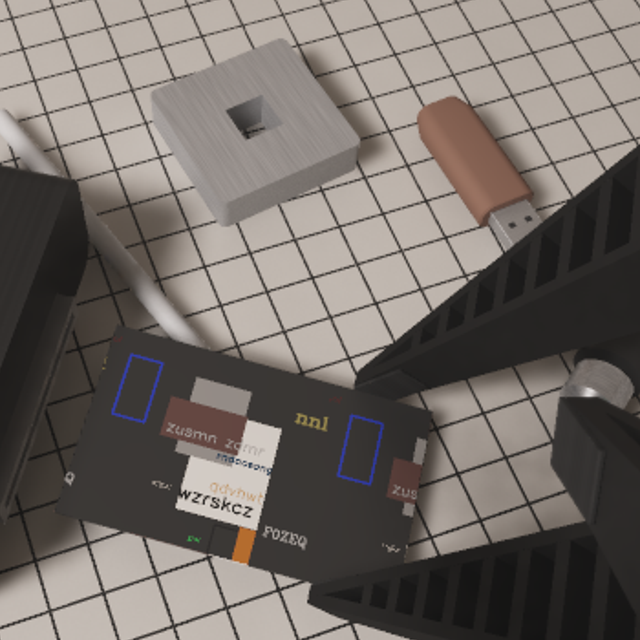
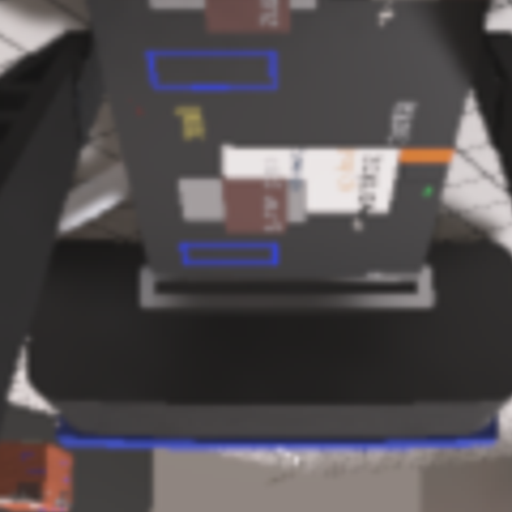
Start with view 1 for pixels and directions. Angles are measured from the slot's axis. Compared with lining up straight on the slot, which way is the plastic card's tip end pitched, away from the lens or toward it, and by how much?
Toward the lens, 5.8°

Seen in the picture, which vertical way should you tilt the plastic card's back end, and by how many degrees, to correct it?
Up, 2.9°

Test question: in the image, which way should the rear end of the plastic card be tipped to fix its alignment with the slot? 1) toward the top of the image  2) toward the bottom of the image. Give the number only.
1
